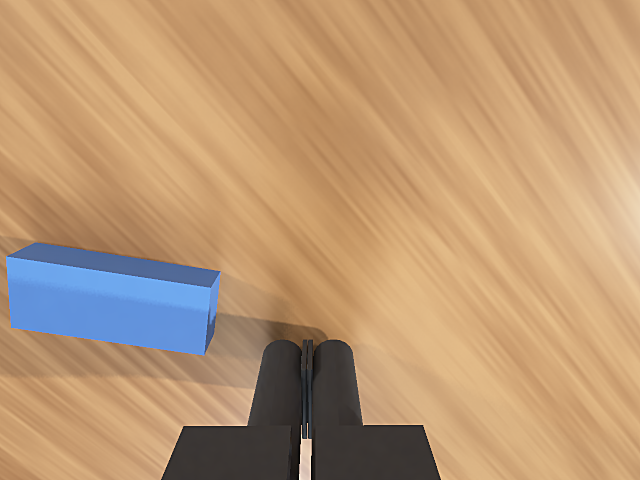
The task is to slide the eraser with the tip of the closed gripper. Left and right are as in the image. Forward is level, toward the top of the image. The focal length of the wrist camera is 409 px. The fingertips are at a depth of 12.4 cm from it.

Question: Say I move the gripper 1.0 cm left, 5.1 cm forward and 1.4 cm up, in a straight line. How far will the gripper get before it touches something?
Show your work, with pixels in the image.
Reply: Path of the gripper's tip: (308, 372) to (261, 224)
Height above the table: 0.5 cm to 1.9 cm
Nothing is in the way.
Answer: All the way

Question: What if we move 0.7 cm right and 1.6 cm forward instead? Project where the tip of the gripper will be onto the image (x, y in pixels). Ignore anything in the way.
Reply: (330, 325)
